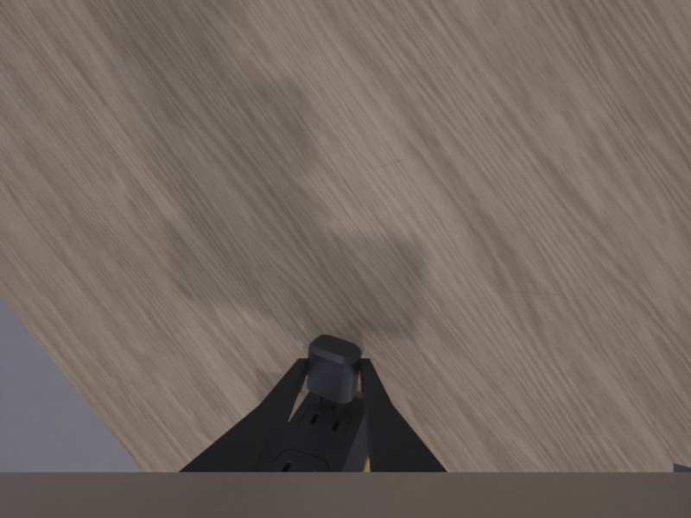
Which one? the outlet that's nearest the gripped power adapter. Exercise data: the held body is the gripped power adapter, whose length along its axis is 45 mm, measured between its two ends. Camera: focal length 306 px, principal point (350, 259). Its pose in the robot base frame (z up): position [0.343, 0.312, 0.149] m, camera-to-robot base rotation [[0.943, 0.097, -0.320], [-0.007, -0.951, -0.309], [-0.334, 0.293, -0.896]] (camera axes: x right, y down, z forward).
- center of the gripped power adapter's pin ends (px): (329, 412)
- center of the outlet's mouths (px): (325, 421)
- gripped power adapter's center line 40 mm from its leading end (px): (334, 353)
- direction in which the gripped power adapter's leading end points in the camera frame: [-0.09, 0.93, 0.34]
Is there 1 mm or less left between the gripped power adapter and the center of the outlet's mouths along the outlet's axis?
yes
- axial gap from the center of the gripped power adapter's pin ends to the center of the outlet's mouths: 0.09 cm
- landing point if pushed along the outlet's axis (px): (329, 413)
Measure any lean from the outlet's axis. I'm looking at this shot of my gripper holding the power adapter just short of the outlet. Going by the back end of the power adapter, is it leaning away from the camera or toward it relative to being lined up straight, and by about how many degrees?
Toward the camera, 3°
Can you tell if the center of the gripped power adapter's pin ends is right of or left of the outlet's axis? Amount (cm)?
right, 0.25 cm
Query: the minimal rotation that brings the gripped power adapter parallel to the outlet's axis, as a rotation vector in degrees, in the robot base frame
[0, 0, 6]
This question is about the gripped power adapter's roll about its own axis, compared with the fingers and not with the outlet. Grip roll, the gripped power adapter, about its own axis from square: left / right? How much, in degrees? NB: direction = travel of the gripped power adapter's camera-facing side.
left, 23°
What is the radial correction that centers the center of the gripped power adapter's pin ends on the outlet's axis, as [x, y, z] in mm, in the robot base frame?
[0.0, 0.0, 5.9]
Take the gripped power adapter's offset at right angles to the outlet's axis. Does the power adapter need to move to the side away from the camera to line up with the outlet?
No
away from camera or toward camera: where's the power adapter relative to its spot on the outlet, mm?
away from camera, 5.3 mm
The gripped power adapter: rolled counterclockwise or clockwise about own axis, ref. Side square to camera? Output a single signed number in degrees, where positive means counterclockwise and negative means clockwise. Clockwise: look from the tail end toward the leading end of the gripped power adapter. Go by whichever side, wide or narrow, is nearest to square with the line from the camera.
-23
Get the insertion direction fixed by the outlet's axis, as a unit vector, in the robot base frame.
[0.00, -1.00, 0.00]
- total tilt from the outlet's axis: 6°
